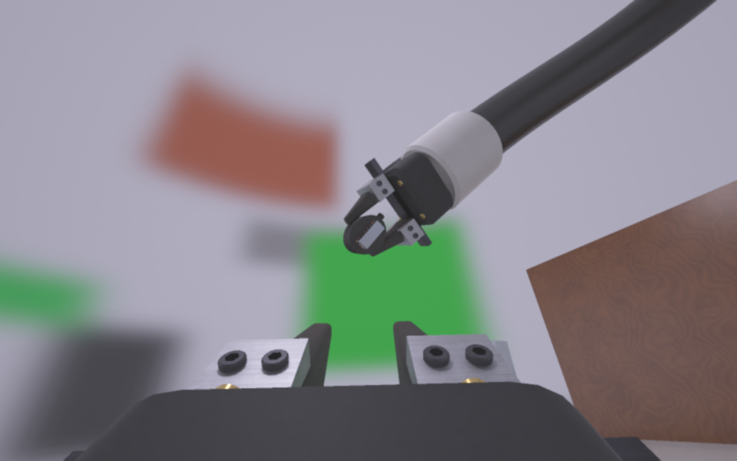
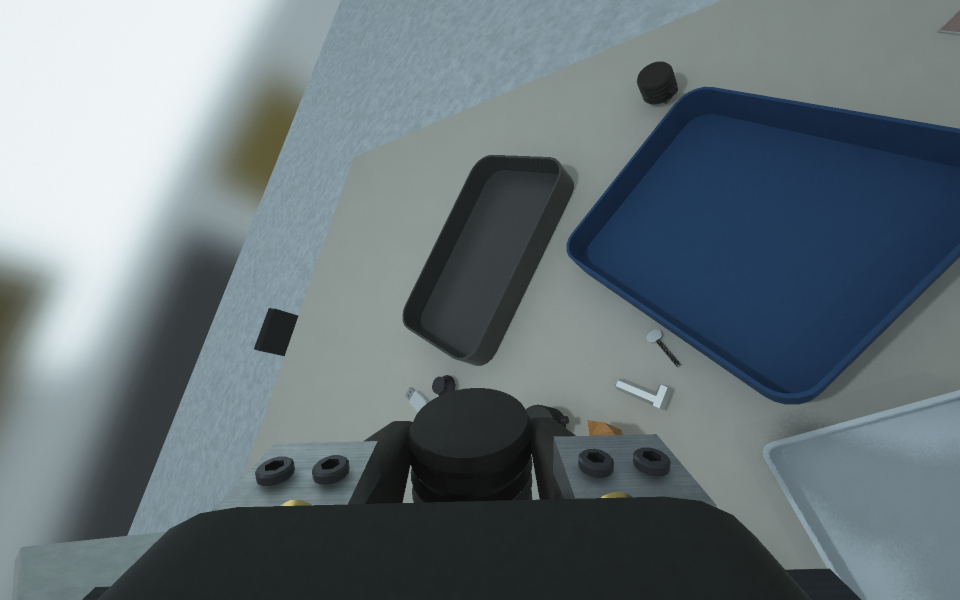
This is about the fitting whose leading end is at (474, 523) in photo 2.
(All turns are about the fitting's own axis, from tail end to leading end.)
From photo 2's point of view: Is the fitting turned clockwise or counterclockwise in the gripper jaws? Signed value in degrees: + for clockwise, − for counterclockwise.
+9
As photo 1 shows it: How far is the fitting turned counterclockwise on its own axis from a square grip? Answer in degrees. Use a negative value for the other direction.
+9
